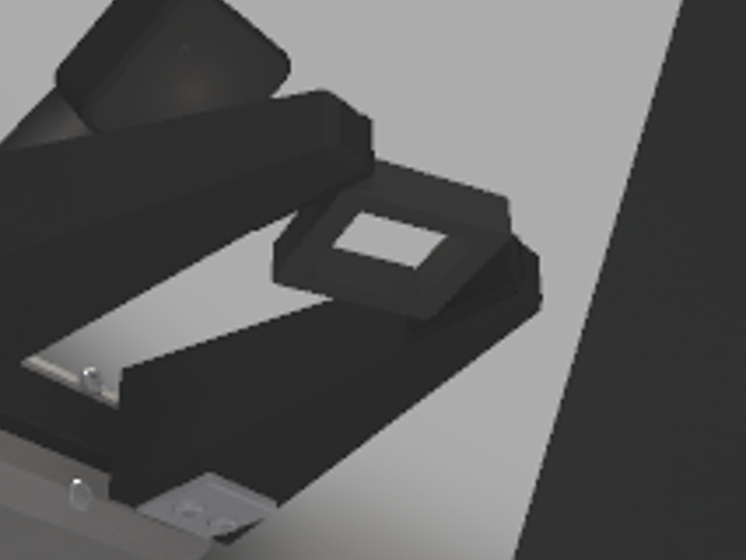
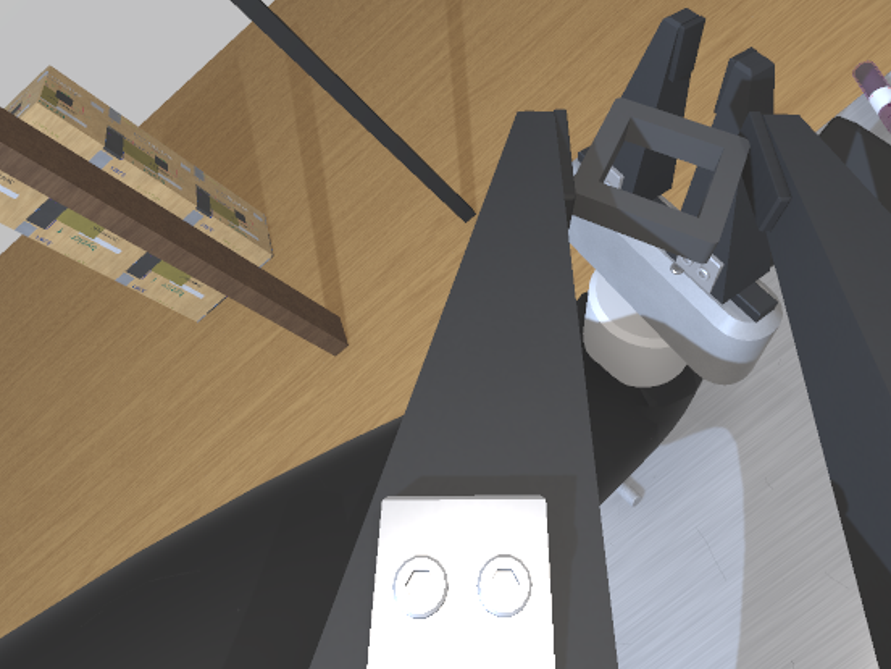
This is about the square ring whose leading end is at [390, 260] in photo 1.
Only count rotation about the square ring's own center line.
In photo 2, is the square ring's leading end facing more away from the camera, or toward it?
away
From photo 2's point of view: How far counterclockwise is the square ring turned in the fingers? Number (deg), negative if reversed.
-26
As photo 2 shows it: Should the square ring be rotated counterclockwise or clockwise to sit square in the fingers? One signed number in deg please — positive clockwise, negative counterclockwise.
-26
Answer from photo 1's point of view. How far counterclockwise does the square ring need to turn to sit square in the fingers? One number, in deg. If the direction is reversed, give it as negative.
-26
